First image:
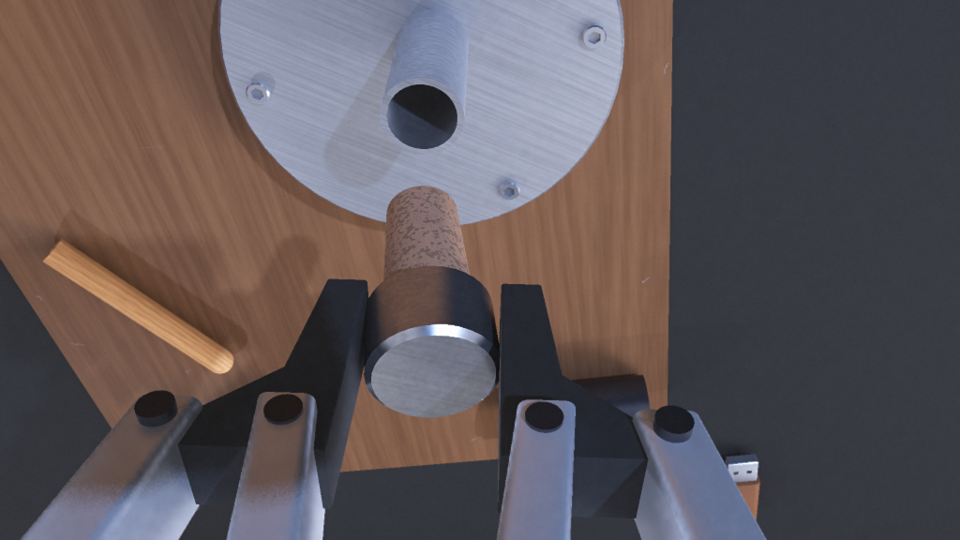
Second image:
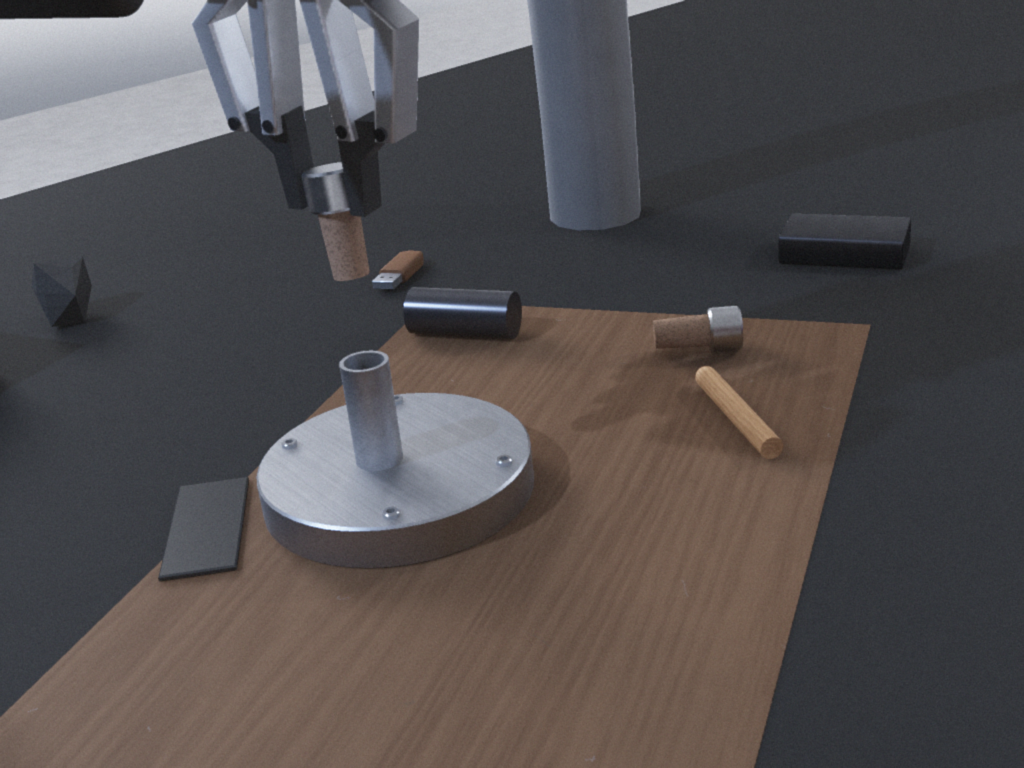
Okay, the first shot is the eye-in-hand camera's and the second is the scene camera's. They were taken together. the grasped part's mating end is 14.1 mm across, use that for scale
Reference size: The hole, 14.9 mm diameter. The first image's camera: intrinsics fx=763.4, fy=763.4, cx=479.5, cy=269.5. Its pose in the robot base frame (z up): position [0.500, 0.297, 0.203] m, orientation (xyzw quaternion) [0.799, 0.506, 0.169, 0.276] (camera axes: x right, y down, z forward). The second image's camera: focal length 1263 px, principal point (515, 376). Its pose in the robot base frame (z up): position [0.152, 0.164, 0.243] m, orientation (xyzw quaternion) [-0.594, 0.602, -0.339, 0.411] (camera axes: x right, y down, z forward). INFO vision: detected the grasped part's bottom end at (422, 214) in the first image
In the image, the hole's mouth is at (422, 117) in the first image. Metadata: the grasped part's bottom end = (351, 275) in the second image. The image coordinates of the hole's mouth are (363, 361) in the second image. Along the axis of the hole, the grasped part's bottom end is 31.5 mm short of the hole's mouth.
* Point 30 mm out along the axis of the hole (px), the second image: (351, 283)
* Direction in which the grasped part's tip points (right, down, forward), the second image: [0.16, 0.93, 0.33]
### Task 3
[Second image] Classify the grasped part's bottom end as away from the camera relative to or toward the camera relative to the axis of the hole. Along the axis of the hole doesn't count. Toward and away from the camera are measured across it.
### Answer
Away
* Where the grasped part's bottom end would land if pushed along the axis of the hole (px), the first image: (432, 132)
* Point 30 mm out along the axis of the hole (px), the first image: (410, 194)
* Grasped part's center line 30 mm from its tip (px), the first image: (431, 335)
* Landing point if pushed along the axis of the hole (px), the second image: (364, 356)
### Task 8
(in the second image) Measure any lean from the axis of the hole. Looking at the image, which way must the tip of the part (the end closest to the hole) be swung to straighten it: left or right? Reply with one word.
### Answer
left
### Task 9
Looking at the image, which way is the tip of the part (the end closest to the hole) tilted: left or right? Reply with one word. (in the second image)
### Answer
right
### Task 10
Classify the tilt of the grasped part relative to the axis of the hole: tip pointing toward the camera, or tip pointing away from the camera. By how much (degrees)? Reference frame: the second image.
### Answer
Toward, 7°
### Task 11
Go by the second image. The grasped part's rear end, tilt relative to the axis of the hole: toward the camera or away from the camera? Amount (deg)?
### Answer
Away, 7°
